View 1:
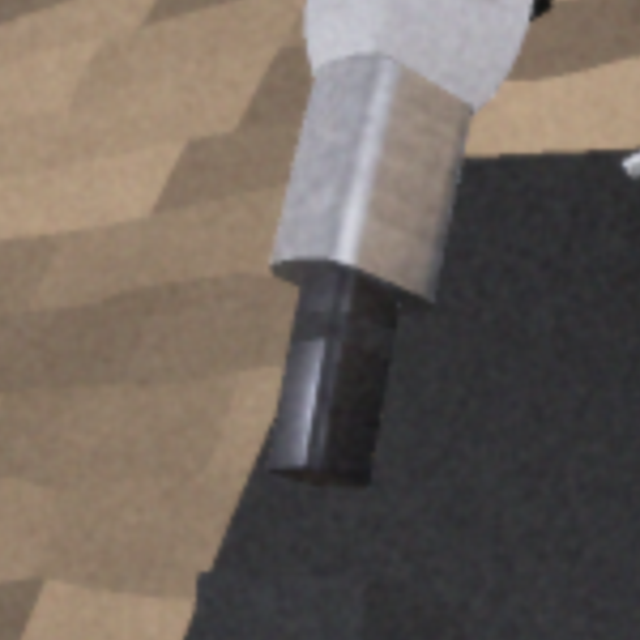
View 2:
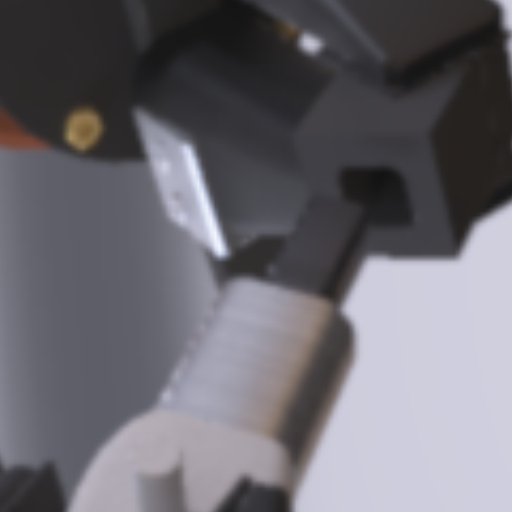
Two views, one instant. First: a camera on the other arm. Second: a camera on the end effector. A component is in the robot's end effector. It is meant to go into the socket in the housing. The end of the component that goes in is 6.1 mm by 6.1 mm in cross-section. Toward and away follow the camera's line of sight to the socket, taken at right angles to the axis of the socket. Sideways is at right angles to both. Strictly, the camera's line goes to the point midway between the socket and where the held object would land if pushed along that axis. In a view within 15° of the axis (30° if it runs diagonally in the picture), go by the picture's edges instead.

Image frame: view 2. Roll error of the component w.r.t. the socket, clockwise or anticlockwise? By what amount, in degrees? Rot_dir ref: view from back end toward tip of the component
18° clockwise
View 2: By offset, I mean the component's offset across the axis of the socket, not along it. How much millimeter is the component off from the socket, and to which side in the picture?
1.5 mm to the left
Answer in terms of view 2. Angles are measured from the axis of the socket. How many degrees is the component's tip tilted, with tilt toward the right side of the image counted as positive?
-2°
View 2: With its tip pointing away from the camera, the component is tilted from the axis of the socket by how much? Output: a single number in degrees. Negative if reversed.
-1
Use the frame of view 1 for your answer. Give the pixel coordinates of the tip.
(317, 479)
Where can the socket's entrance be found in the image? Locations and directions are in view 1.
(334, 590)
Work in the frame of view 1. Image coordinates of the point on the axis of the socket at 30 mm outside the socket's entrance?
(390, 169)
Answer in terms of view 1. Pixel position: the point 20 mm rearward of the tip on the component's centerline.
(369, 204)
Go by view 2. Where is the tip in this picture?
(340, 225)
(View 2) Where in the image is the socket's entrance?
(375, 198)
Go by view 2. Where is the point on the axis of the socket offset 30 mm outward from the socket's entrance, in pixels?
(251, 417)
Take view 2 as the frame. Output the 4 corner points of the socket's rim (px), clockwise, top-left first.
(333, 167), (401, 166), (417, 229), (351, 229)
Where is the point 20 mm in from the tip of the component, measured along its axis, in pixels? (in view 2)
(260, 382)
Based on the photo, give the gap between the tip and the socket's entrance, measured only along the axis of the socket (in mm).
7.5
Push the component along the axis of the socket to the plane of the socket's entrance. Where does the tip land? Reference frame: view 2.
(369, 177)
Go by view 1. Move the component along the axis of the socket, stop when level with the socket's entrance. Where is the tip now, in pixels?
(306, 589)
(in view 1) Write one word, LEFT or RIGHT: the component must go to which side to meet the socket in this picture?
RIGHT
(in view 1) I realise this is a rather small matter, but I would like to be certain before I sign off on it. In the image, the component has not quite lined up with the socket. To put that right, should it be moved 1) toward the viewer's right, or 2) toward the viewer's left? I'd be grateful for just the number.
1
